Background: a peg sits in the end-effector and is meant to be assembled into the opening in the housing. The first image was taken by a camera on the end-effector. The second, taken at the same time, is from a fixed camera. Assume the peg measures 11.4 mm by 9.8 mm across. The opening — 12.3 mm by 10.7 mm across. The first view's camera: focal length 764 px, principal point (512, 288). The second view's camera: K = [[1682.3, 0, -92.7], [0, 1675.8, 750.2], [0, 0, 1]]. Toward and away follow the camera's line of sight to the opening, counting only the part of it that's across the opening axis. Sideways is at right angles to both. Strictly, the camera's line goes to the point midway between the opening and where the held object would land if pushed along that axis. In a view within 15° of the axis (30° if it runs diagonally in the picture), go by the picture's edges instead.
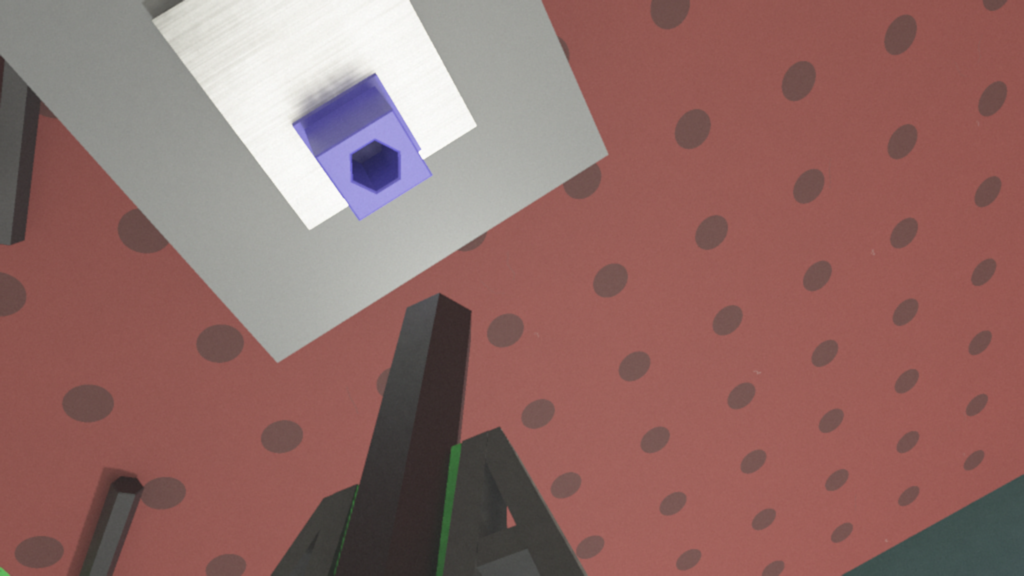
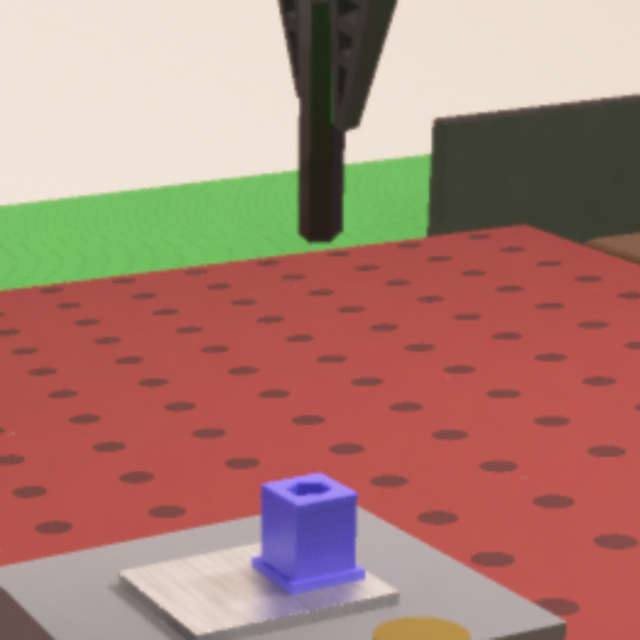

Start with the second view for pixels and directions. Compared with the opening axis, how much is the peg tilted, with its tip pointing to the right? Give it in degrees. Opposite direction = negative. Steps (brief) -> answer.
Tip at (320, 233)
50 mm back along its center line: (323, 45)
If it were straight, that would be at (324, 25)
The difference has a component of 0.8 px to the left
At about 4.27 px/mm, that's 0.8 / 4.27 = 0.2 mm
Its tail end leans asin(0.2 / 50) = 0° that way
So: 0
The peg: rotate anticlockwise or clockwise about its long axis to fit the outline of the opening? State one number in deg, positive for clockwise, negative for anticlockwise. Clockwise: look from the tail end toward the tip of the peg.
0
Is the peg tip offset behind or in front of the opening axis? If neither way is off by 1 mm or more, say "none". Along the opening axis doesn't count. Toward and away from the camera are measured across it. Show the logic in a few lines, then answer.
The second view: tip at (320, 233), opening at (308, 488)
The first view: tip at (439, 324), opening at (375, 166)
Let g be the gap along the axis, d the offset away from the second view's camera, and s the offset to the right in the second view
s ≈ 1.7 mm
In the second view it looks 65.4 mm out along the axis: 0.94 g + 0.33 d = 65.4
In the first view it looks -3.5 mm across the axis (right is positive): 0.9 d - 0.44 s = -3.5
Solving: g = 70.6 mm, d = -3.1 mm
So: In front
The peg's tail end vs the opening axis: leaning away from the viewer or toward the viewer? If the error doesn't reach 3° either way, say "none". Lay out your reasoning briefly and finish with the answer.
If it were straight, the peg would be seen about 79° from end-on
It's seen about 59° from end-on
Its tail end leans 79 - 59 = 20° toward the viewer, so its tip points away from the viewer
So: Toward
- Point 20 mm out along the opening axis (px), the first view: (393, 197)
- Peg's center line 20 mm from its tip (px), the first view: (425, 401)
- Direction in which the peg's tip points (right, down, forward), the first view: [0.01, -0.46, 0.89]
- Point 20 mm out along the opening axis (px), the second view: (310, 418)
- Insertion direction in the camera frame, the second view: [0.09, 0.88, 0.46]
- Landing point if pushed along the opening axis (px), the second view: (314, 491)
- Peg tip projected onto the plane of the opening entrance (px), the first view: (362, 174)
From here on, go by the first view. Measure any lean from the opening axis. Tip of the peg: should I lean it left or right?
Left.
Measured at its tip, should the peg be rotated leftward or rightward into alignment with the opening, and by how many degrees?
Leftward, 18°
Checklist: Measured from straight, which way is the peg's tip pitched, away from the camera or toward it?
The tip is pitched 9° away from the camera.
